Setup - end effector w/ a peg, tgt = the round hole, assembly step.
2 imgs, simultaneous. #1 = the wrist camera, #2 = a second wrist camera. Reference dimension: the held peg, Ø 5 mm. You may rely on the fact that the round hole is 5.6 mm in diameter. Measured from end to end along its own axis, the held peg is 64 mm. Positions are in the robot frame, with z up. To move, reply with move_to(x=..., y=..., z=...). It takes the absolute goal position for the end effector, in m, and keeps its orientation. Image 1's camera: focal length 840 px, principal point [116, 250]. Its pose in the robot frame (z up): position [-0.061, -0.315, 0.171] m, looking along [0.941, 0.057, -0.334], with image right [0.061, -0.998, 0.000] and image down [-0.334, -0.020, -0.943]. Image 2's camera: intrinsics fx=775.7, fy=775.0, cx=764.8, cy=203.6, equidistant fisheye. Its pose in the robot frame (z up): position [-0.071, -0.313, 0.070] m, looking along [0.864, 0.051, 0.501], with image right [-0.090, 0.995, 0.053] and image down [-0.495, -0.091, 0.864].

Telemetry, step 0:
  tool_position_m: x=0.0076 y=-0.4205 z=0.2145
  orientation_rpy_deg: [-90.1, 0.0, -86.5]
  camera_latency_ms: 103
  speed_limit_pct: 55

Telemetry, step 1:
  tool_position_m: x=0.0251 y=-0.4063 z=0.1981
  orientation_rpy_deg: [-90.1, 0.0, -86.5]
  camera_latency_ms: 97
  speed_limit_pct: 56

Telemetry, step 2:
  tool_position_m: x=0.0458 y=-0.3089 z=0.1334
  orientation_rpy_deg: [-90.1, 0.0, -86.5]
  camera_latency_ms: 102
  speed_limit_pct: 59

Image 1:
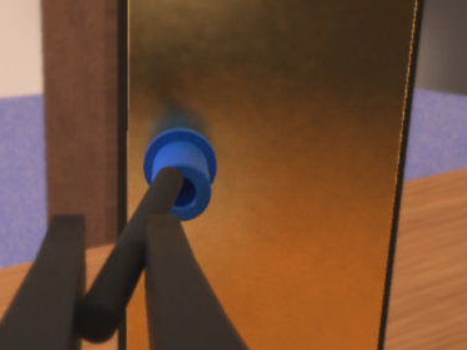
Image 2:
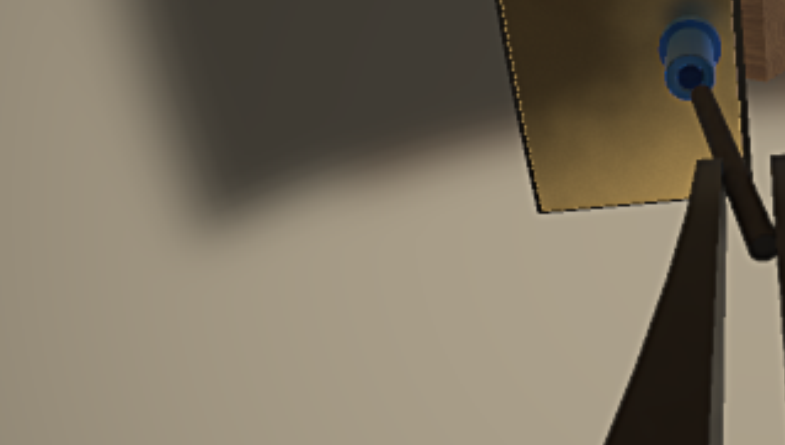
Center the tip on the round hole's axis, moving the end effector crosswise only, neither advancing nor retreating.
move_to(x=0.0458, y=-0.3111, z=0.1301)
